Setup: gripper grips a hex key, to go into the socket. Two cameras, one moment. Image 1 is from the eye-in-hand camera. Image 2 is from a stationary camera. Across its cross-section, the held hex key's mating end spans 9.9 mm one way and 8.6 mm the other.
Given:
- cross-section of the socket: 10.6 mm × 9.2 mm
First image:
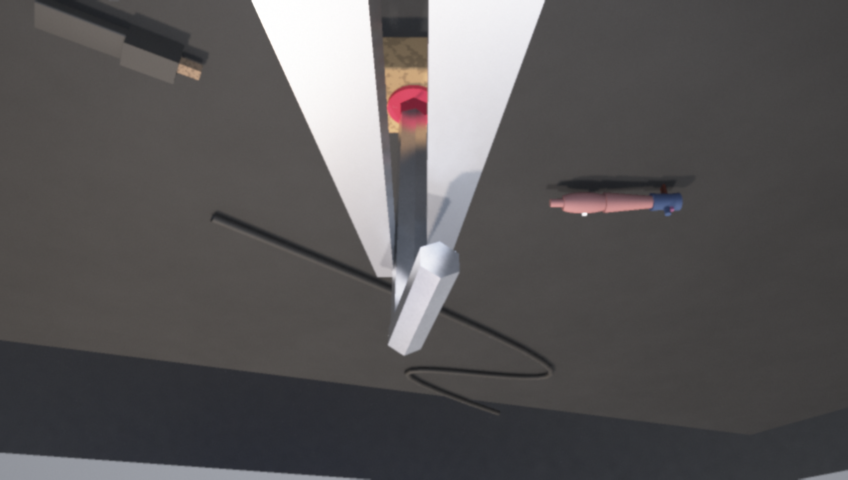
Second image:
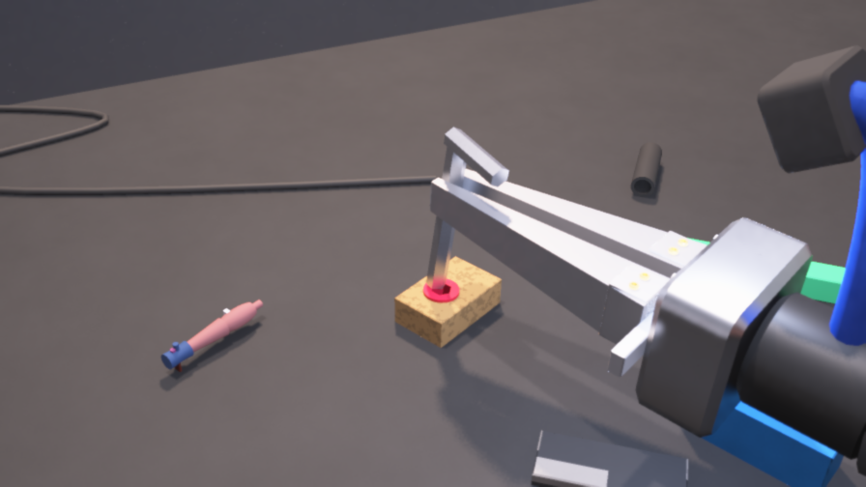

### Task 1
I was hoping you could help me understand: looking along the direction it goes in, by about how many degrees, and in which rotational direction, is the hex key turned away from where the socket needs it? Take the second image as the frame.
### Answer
14° clockwise
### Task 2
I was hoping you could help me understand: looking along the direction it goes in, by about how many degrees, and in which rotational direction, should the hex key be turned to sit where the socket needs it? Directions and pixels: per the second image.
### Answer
14° counterclockwise
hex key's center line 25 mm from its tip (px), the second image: (442, 245)
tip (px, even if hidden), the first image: (412, 118)
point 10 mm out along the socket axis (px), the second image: (441, 272)
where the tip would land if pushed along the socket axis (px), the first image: (412, 117)
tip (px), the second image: (435, 284)
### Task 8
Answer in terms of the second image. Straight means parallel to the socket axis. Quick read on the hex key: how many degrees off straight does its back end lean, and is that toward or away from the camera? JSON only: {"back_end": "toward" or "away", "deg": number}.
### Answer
{"back_end": "toward", "deg": 5}
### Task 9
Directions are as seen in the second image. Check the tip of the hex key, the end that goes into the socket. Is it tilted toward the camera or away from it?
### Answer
Away from it
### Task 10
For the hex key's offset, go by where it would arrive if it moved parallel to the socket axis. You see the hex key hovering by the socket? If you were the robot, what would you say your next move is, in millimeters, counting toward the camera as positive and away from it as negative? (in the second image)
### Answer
+2.9 mm
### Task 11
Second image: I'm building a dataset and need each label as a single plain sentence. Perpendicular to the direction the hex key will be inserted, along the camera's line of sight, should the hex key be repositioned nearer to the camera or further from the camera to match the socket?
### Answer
It should be repositioned nearer to the camera.
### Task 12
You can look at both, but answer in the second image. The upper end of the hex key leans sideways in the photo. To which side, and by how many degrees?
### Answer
Right, 6°
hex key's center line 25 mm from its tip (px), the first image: (411, 168)
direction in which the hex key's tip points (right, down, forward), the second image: [-0.12, 0.77, 0.63]
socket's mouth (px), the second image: (441, 288)
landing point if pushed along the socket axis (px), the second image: (435, 285)
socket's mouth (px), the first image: (413, 108)
